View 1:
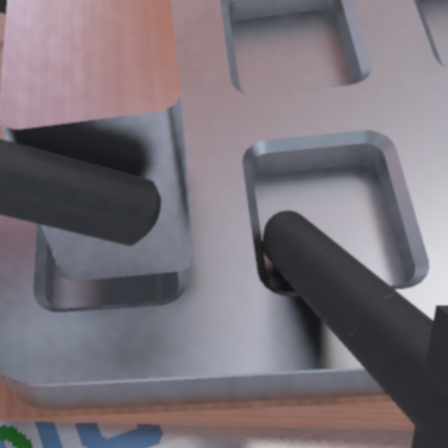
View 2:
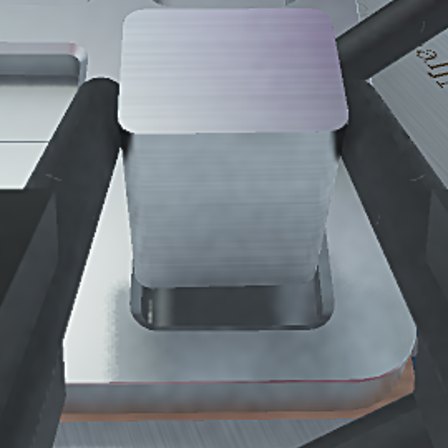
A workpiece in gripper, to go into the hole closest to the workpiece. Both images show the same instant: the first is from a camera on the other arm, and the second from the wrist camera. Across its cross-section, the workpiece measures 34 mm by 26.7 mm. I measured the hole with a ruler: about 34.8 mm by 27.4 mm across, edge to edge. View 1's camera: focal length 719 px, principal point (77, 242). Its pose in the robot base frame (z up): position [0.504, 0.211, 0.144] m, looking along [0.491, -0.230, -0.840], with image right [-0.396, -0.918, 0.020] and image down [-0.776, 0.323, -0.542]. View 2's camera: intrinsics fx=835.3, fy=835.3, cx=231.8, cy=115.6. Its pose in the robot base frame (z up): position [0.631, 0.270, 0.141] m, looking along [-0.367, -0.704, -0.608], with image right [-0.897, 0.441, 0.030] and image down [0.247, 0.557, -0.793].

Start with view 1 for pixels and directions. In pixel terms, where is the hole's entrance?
(108, 227)

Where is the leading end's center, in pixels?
(123, 204)

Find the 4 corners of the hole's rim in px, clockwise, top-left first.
(48, 169), (169, 156), (179, 295), (42, 304)

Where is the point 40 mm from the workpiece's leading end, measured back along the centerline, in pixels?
(91, 58)

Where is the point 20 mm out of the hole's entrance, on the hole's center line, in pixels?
(93, 168)

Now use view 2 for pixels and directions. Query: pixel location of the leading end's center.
(223, 225)

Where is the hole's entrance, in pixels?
(231, 257)

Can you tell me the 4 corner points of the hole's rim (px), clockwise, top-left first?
(145, 200), (312, 200), (325, 320), (139, 321)

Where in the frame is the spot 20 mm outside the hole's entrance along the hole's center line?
(235, 198)

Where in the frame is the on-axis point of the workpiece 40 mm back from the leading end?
(230, 85)

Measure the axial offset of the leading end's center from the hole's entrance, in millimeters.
5.5 mm

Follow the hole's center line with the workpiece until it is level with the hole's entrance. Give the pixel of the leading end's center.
(223, 240)

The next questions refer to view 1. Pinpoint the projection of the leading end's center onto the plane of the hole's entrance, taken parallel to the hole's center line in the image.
(126, 219)

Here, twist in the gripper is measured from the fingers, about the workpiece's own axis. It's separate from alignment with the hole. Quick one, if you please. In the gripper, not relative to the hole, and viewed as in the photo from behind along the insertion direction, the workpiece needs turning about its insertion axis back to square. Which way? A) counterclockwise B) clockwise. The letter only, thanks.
B

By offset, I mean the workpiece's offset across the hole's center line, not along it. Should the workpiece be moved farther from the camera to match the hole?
No

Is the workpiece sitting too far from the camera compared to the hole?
Yes
